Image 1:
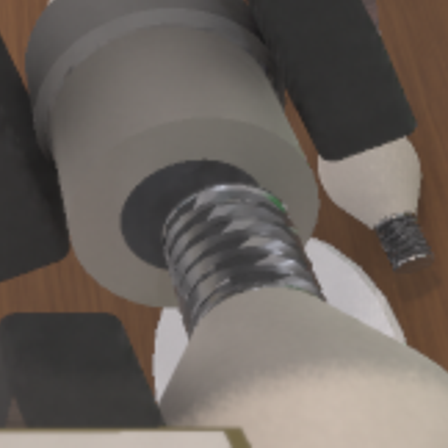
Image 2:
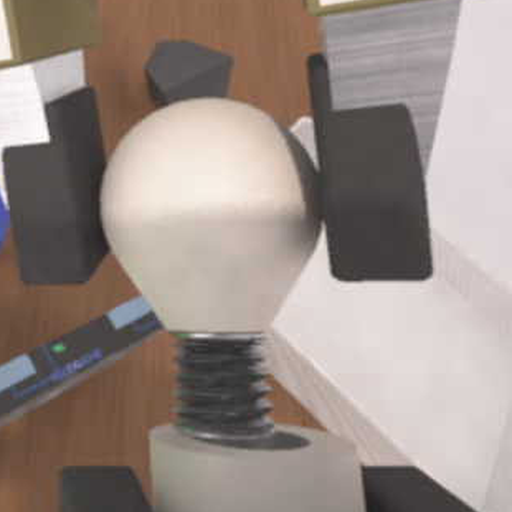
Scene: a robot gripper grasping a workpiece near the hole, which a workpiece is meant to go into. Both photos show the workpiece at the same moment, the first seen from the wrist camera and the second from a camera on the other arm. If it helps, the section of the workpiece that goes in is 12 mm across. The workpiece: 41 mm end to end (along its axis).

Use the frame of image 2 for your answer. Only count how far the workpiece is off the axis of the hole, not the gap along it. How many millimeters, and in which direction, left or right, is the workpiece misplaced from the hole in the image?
3 mm, left

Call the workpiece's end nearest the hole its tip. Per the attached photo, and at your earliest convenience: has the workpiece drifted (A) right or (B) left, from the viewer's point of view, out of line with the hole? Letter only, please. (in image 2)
B

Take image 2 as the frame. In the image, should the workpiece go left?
No

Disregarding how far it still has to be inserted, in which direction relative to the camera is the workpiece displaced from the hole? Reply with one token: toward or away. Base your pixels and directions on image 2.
away
